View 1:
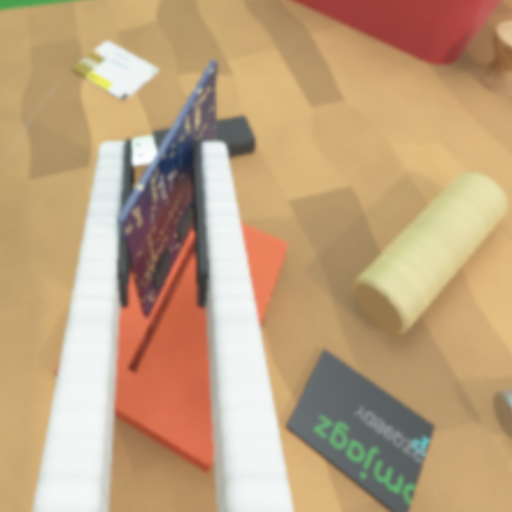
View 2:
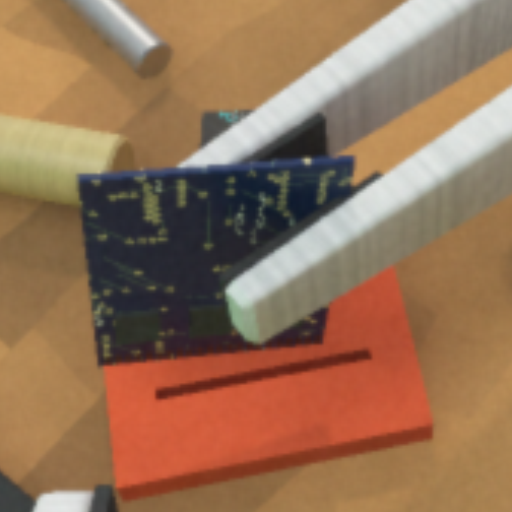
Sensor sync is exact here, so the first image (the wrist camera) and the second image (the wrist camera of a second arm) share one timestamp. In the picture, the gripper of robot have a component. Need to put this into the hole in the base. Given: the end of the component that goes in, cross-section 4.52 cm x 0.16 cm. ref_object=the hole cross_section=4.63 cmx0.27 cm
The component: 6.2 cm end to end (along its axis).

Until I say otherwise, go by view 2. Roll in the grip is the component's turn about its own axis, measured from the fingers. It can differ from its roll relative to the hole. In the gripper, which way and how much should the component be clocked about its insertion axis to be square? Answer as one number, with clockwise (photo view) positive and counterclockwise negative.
-28°

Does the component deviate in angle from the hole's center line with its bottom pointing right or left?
left

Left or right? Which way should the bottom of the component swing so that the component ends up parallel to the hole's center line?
right

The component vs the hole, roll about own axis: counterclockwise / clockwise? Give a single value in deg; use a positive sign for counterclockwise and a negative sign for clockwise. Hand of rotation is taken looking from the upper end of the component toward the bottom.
-1

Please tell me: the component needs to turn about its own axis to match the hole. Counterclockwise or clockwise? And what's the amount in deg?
counterclockwise, 1°

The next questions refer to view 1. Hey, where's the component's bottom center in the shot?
(182, 244)

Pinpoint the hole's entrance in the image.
(168, 295)

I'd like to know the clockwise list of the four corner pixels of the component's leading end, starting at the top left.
(210, 182), (214, 184), (148, 318), (143, 315)

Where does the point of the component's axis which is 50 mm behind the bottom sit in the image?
(174, 160)

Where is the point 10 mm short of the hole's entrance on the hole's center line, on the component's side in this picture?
(168, 279)

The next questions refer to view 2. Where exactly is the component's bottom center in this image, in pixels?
(212, 352)

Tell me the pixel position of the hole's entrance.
(264, 374)

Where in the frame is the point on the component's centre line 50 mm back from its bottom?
(217, 210)

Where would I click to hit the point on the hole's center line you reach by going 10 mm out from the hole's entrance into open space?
(259, 352)

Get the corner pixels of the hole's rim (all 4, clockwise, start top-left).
(155, 389), (369, 348), (371, 358), (156, 400)

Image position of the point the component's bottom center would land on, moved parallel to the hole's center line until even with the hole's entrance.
(220, 383)

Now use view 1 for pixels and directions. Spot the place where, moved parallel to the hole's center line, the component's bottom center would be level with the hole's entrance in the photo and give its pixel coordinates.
(181, 268)
